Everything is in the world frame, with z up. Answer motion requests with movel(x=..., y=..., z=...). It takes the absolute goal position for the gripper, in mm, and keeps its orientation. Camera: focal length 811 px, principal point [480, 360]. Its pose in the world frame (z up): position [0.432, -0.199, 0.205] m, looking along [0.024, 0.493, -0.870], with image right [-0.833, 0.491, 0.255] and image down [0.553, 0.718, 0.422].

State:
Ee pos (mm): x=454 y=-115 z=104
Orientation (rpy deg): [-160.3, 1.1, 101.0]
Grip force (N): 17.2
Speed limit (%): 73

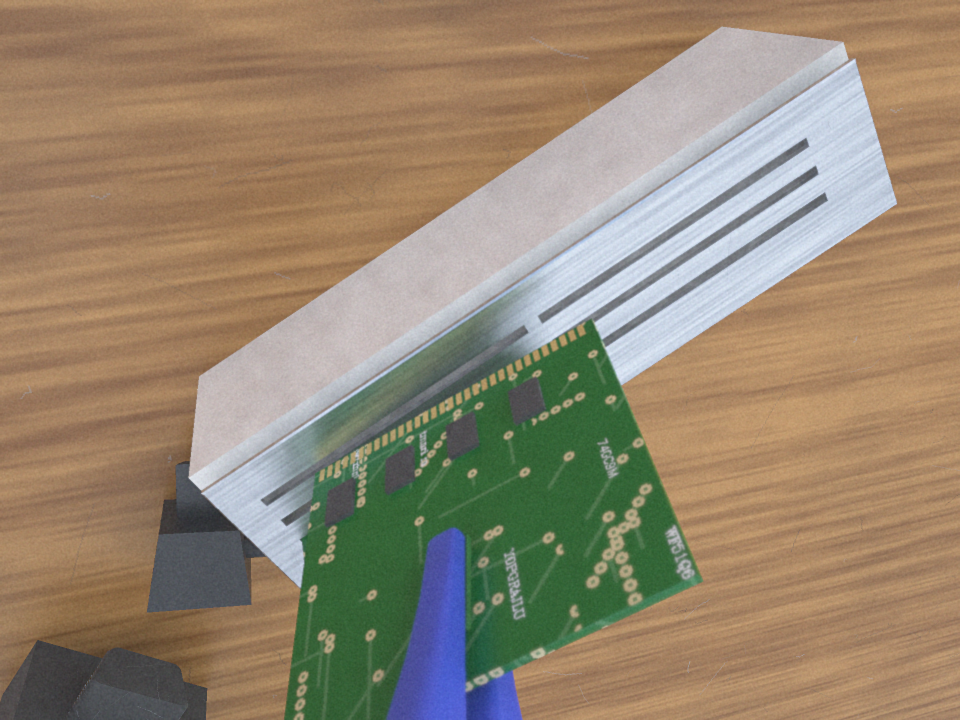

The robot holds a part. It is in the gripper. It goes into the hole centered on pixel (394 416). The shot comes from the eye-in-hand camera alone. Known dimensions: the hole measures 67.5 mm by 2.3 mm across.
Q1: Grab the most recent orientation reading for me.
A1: [-160.3, 1.1, 101.0]
